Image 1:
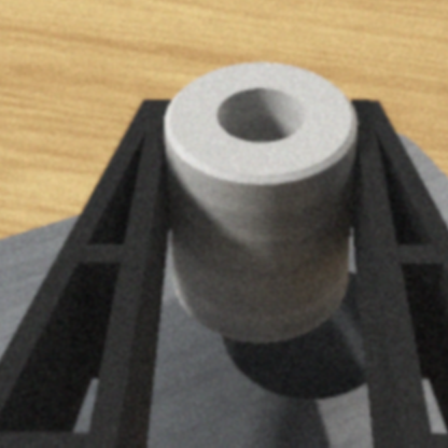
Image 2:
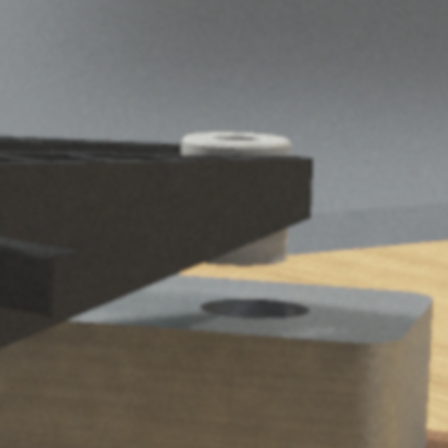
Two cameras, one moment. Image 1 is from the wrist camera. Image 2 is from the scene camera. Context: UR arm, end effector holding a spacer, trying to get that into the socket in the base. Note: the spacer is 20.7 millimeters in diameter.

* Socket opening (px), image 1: [307, 324]
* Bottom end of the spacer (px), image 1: [260, 270]
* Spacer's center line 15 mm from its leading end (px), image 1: [260, 171]
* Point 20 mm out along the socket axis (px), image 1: [311, 199]
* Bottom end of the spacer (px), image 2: [233, 257]
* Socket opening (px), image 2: [254, 308]
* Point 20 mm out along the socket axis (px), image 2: [258, 204]
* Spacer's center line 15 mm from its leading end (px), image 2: [235, 179]
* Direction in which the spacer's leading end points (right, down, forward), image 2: [-0.04, 0.98, 0.19]
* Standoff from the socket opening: 9.1 mm
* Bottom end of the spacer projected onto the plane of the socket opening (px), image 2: [231, 304]
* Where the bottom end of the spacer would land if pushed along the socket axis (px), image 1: [260, 324]

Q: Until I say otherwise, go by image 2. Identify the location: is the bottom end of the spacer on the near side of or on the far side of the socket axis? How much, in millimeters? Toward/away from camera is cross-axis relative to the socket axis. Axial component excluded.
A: Far side, 3.5 mm

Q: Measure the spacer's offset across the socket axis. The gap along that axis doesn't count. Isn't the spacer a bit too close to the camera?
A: No
